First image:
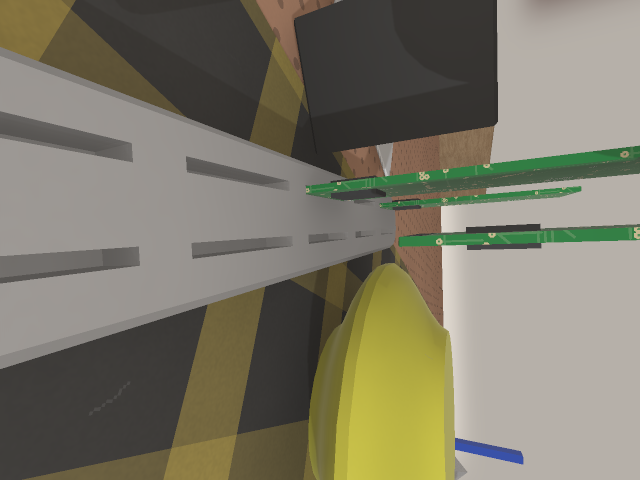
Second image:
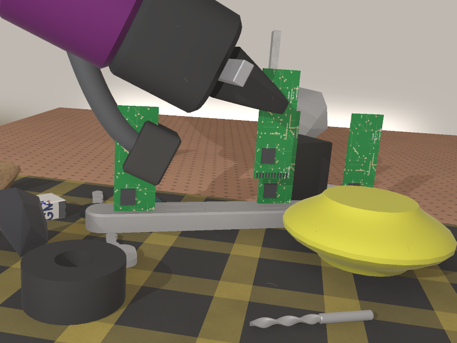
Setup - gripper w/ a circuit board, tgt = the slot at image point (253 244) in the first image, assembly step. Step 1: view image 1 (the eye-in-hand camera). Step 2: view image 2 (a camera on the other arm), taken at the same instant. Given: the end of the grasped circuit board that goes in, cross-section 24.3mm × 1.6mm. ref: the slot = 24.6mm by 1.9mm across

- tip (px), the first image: [410, 239]
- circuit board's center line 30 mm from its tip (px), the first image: [606, 231]
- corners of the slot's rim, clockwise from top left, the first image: [191, 242], [292, 235], [292, 246], [192, 258]
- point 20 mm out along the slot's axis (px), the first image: [380, 240]
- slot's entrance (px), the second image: [234, 208]
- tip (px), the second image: [271, 178]
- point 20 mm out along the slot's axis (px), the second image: [236, 178]
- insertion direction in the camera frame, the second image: [-0.07, 0.97, 0.23]
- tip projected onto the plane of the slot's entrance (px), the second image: [268, 208]
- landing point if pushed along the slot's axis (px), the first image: [317, 242]
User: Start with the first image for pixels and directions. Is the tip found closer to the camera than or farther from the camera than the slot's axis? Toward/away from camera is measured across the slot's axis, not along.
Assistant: farther
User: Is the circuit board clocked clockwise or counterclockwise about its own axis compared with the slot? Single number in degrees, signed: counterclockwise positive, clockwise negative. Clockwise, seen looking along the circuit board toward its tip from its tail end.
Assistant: 0
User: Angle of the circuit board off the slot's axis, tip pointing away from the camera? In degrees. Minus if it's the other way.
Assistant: 0
